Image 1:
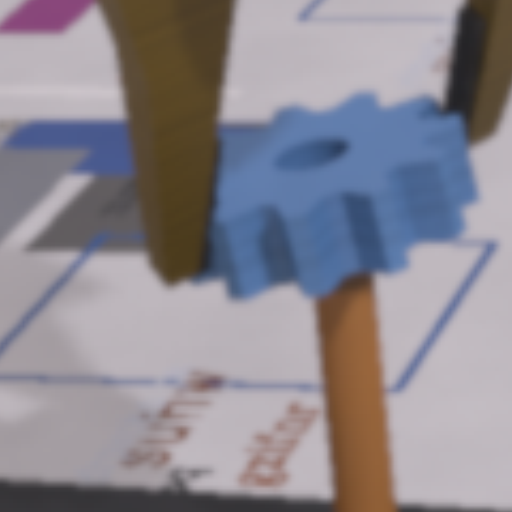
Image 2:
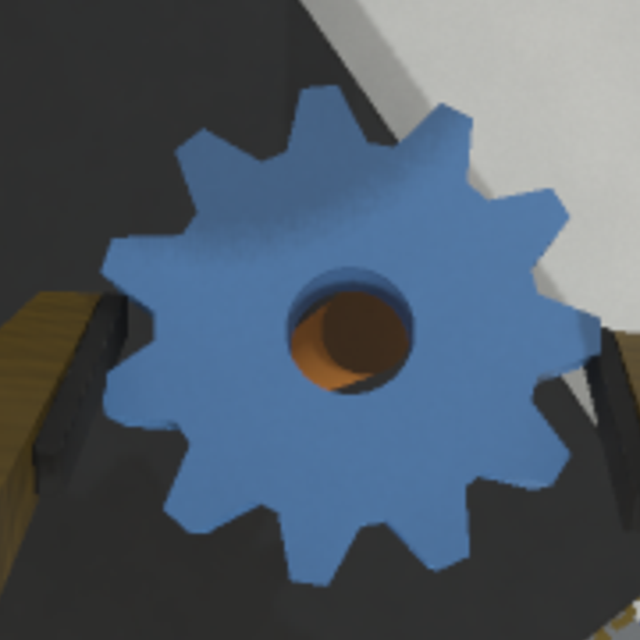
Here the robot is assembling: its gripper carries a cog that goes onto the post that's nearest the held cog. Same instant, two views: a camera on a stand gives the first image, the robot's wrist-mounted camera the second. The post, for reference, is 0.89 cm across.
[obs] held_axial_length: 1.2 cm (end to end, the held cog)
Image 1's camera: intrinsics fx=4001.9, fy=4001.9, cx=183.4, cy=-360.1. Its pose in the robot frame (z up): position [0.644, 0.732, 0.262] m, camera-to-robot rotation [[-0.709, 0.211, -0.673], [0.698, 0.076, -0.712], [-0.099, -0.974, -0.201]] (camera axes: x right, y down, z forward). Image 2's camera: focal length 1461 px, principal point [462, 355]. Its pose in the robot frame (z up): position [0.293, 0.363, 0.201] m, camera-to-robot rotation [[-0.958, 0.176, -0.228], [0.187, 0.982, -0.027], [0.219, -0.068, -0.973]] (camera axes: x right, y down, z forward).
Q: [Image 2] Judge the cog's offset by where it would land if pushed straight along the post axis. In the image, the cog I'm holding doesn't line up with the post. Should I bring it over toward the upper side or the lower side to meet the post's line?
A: upper
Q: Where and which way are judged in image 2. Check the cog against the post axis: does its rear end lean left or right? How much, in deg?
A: left, 8 degrees
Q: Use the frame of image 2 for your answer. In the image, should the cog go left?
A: No
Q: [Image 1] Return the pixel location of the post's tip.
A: [343, 280]
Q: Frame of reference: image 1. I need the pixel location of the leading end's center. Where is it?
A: [331, 232]
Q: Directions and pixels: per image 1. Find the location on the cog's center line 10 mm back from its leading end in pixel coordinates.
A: [314, 166]
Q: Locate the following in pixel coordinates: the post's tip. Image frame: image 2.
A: [366, 330]
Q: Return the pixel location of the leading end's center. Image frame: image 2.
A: [350, 348]
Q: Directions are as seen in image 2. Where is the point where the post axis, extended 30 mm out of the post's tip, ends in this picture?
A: [426, 297]
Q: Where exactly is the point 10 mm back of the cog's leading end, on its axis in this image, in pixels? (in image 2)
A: [350, 333]
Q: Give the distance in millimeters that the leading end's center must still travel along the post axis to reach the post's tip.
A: 8.5 mm
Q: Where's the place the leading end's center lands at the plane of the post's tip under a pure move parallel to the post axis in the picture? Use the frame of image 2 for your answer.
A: [337, 355]
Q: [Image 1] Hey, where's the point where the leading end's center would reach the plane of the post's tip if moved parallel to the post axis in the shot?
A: [337, 290]
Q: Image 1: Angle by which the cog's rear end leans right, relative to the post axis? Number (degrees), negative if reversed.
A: -8
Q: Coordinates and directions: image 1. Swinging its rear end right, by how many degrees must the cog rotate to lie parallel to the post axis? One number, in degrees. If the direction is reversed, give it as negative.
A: 8
